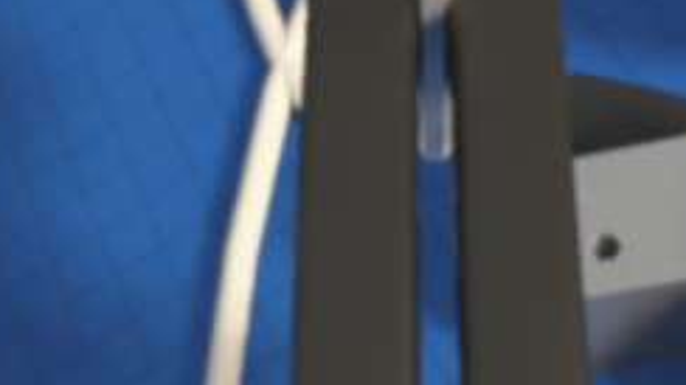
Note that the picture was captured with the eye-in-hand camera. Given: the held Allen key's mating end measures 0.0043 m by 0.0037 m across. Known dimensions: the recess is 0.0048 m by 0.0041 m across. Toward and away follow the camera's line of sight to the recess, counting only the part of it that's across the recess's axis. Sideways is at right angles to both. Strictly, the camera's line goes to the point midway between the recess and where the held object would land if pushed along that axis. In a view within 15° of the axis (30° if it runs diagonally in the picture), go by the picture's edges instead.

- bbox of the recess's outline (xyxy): [591, 233, 621, 260]
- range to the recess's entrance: 18.2 cm
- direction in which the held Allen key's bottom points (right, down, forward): [-0.01, 0.55, 0.84]
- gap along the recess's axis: 43.1 mm
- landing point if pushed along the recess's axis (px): [518, 292]
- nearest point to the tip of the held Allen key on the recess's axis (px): [544, 90]
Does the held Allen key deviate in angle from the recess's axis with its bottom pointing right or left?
left
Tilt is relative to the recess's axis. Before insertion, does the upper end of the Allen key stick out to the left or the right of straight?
right
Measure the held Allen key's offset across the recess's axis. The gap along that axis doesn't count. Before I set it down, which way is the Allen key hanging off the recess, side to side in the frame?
Left
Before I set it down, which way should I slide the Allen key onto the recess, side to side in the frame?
Right
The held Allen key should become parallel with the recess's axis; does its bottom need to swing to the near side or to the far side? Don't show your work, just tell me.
near side
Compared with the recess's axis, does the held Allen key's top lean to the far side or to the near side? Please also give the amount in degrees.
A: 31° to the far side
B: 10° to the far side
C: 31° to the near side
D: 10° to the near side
D
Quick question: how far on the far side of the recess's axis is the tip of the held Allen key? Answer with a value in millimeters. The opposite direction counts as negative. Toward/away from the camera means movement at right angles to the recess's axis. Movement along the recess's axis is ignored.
-0.5
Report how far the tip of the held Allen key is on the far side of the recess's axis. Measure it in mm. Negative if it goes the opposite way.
-0.5
